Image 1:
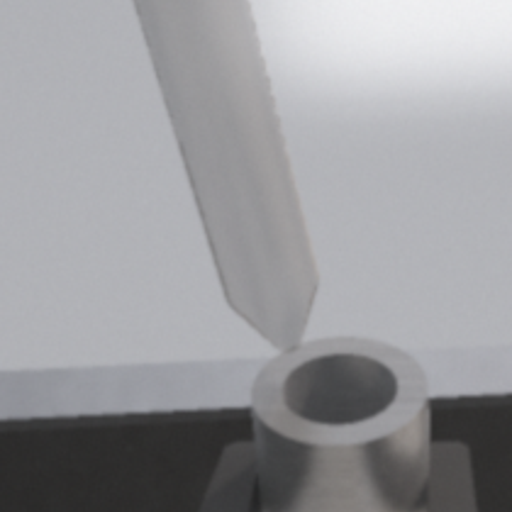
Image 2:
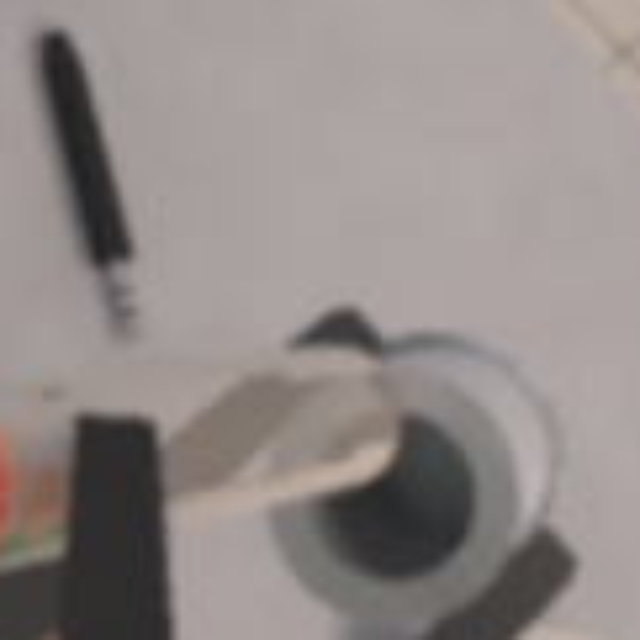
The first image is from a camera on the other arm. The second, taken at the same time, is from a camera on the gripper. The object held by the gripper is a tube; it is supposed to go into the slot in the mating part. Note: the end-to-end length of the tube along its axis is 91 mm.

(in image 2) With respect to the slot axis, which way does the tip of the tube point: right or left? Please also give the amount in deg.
Right, 11.4°
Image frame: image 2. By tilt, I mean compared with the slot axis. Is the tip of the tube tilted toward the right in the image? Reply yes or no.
yes
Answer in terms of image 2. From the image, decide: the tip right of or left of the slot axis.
Left
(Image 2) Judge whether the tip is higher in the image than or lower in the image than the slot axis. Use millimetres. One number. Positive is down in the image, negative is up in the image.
-7
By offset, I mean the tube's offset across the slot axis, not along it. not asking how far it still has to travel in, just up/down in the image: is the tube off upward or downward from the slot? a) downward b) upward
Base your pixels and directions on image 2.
b
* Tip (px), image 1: (289, 345)
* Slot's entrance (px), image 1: (339, 388)
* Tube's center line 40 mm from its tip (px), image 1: (205, 49)
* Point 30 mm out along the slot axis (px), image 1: (328, 152)
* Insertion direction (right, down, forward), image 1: [0.00, 0.86, 0.51]
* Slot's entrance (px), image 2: (391, 495)
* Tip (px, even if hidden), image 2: (370, 410)
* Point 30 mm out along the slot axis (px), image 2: (349, 529)
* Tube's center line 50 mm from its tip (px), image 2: (130, 450)
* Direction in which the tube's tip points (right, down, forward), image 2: [0.37, 0.09, 0.93]
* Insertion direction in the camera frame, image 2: [0.18, 0.09, 0.98]
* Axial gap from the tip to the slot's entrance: 3 mm
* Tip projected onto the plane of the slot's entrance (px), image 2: (375, 408)
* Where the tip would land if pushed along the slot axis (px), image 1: (290, 369)
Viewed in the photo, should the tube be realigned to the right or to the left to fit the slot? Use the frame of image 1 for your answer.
Right
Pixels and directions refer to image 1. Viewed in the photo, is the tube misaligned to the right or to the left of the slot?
Left
